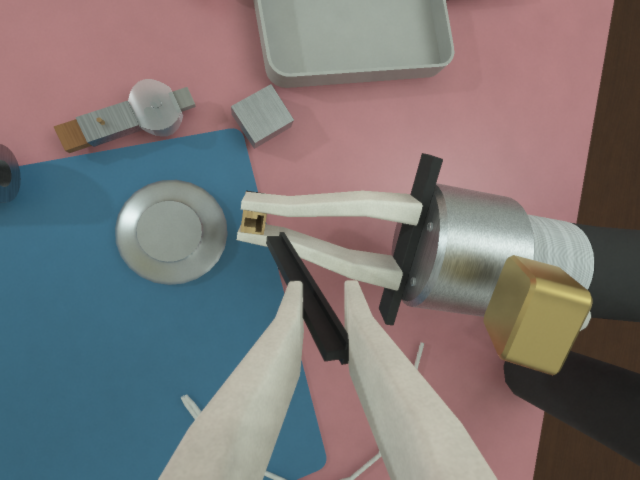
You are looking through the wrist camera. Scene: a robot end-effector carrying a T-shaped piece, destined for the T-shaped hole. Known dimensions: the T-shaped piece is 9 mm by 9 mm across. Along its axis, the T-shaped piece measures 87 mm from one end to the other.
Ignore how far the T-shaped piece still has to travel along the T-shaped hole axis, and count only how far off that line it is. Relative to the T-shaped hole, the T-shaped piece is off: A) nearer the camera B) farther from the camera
B
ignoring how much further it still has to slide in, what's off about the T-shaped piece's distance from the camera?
it's too far
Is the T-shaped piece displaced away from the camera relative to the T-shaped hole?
Yes
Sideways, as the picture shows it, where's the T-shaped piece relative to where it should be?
Too far right
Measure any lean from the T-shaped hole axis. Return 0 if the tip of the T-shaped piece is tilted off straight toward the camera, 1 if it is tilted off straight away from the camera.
0
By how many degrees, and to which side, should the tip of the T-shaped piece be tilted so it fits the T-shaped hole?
11° to the right
